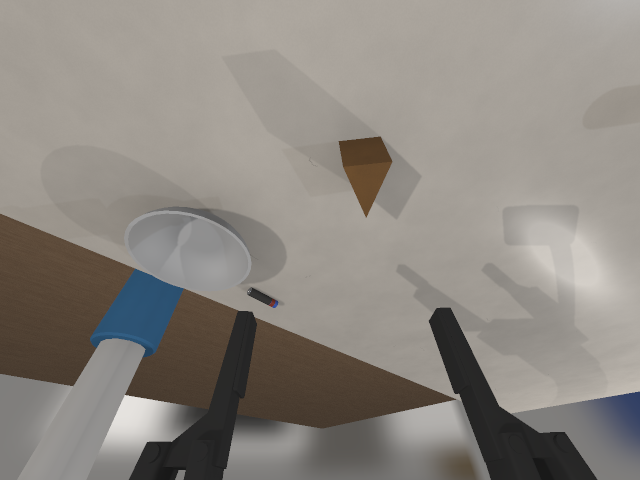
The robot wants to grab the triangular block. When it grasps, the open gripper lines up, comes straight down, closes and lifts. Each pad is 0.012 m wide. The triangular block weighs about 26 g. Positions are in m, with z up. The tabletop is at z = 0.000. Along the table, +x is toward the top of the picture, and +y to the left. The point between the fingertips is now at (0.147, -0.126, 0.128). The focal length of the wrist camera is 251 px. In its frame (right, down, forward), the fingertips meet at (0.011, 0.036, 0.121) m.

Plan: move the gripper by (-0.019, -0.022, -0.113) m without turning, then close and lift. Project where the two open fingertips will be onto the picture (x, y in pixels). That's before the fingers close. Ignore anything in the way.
(307, 206) and (406, 205)

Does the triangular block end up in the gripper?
No
